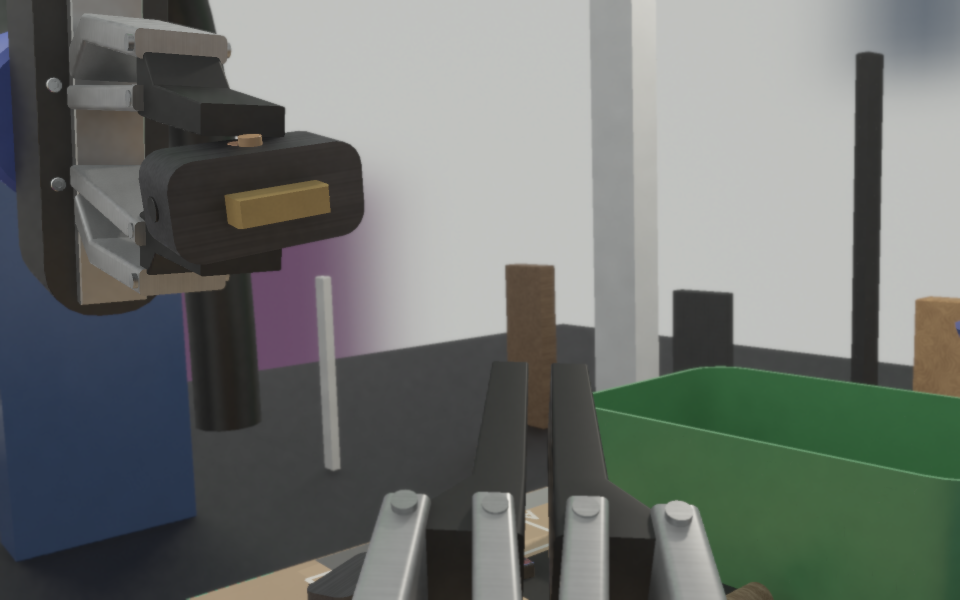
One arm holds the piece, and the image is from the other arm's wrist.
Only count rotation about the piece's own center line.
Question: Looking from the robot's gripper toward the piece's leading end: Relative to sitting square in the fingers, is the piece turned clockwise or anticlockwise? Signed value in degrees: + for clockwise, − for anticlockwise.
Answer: 8
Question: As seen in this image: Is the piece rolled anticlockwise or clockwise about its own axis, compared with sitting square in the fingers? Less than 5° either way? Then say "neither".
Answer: anticlockwise
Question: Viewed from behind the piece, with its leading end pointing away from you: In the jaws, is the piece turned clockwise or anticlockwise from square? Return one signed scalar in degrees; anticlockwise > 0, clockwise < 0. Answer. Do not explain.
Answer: -8
